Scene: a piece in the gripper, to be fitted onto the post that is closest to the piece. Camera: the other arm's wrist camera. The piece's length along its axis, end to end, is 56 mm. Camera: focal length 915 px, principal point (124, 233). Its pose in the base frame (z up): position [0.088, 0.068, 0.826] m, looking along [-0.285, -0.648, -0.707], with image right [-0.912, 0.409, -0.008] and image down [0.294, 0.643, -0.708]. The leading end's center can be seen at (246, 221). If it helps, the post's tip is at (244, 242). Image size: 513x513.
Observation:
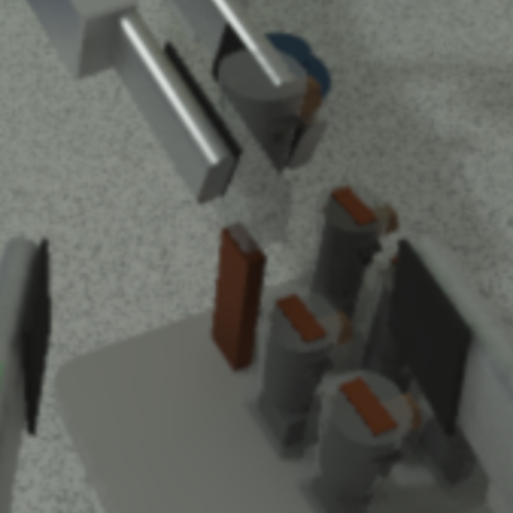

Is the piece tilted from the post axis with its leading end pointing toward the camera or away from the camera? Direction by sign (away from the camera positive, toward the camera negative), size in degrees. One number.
0.0
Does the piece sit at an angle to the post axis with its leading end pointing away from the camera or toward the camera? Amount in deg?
0.0°
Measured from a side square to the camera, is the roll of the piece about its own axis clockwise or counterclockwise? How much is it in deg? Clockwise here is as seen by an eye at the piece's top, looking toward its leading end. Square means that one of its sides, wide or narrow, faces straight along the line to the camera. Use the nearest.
Counterclockwise, 33.9°
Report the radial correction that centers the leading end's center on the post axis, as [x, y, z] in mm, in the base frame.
[-0.1, -0.1, 0.0]
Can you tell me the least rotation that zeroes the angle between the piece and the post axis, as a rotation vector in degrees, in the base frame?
[0, 0, 0]
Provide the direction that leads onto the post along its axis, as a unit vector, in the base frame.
[0.00, 0.00, -1.00]
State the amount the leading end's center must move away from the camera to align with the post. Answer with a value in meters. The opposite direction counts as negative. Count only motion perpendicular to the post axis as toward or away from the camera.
0.000
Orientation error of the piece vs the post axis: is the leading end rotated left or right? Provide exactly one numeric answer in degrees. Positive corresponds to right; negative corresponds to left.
0.4
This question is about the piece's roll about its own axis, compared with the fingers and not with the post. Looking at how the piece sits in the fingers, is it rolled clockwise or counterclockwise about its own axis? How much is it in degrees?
Clockwise, 3.9°
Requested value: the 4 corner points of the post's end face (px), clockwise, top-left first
(221, 227), (240, 221), (267, 256), (247, 263)
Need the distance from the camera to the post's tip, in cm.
29.5 cm
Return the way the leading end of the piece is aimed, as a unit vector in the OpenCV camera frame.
[0.01, 0.71, 0.71]
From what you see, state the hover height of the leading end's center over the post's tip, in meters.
0.009 m
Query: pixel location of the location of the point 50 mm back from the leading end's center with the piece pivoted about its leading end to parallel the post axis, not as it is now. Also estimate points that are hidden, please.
(262, 90)
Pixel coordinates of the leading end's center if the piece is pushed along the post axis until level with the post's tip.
(243, 242)
